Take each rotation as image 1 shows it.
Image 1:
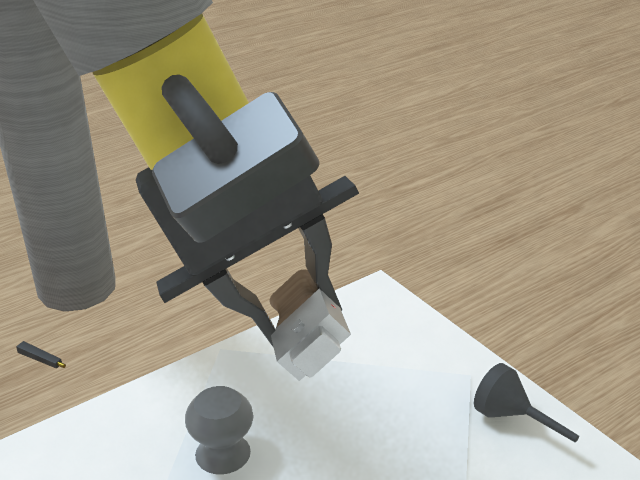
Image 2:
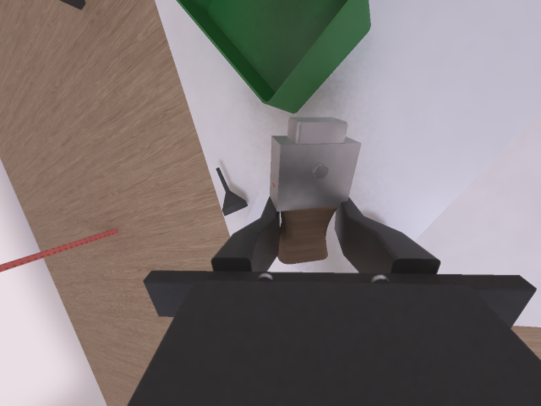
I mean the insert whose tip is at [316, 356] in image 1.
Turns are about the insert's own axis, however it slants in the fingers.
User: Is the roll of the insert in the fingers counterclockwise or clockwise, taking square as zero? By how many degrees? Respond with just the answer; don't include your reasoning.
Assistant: counterclockwise, 17 deg
